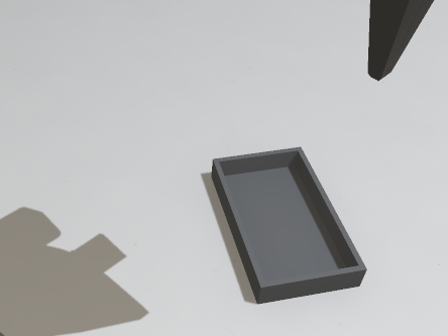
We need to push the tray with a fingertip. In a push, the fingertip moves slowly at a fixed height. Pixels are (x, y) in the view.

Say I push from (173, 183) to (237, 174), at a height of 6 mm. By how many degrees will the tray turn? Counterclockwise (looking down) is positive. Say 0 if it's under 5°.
-15
